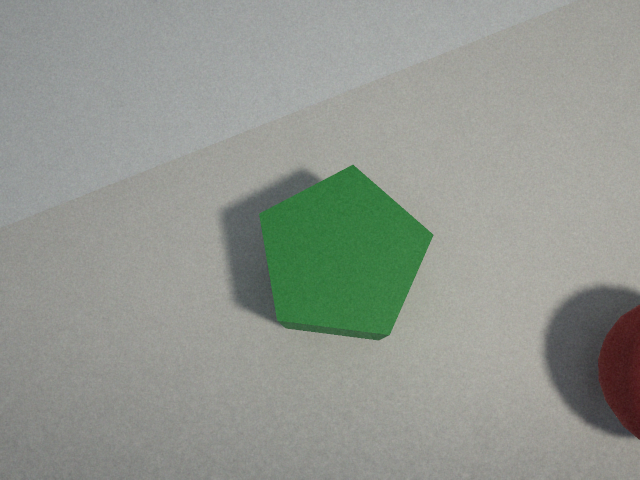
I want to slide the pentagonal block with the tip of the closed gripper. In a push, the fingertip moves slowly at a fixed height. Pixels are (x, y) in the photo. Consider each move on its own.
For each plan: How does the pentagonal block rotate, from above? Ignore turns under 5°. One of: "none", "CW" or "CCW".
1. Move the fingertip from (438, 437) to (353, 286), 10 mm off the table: none
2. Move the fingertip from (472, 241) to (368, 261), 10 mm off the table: none
